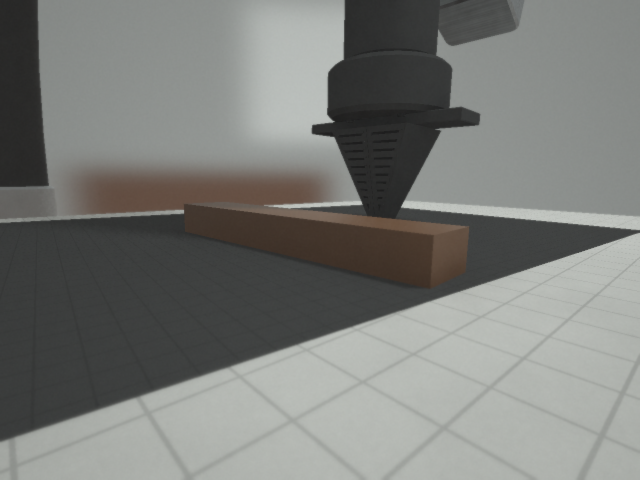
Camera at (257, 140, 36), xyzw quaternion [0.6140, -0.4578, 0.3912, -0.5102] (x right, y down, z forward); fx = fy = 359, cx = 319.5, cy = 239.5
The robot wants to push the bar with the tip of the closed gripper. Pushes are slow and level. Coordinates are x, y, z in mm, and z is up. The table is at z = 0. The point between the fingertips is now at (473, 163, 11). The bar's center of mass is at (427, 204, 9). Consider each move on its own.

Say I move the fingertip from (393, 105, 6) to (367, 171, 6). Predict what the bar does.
It slides, and turns clockwise by about 20° (seen from above).

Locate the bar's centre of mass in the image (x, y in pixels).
(290, 229)

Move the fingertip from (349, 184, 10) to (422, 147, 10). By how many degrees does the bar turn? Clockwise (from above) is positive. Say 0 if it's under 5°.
-26

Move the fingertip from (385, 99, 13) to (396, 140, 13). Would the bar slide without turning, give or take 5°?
Yes.

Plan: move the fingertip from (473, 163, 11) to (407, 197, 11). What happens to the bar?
It slides, and turns clockwise by about 25° (seen from above).

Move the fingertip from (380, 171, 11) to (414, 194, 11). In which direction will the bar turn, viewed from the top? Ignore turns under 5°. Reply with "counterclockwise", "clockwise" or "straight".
counterclockwise

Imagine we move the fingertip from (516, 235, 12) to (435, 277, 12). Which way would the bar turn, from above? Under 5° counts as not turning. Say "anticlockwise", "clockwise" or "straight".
anticlockwise

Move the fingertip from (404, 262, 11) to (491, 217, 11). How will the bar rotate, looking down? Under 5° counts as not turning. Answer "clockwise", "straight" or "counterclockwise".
clockwise

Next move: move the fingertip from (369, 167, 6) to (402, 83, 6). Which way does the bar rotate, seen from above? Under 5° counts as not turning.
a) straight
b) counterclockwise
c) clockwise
b

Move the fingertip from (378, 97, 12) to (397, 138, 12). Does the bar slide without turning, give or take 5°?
Yes.

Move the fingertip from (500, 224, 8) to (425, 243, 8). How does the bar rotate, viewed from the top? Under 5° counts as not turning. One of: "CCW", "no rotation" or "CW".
CCW
